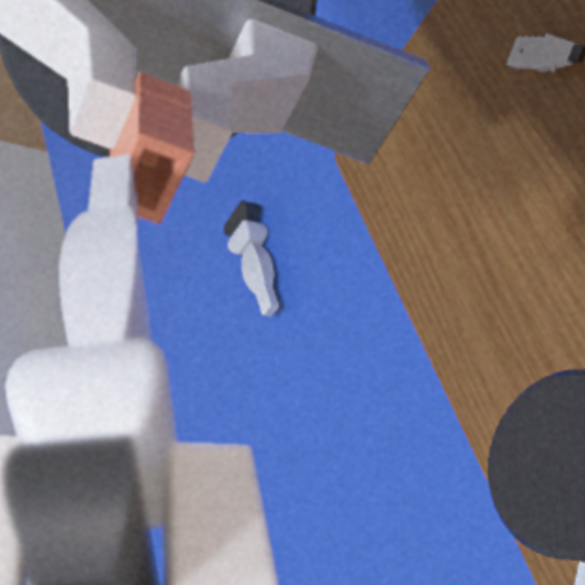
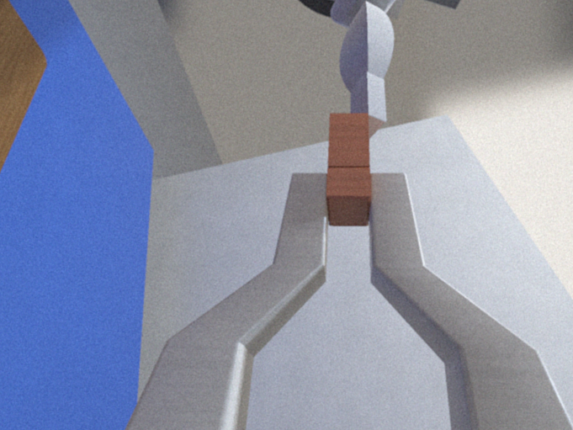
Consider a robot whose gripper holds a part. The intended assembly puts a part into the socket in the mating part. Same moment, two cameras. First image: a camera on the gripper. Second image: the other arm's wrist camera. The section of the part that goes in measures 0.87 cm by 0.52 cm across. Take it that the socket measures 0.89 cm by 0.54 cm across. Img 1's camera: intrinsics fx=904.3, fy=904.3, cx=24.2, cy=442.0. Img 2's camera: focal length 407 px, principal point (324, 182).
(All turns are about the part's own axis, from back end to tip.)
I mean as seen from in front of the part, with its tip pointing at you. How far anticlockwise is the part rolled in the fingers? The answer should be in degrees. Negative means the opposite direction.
-11
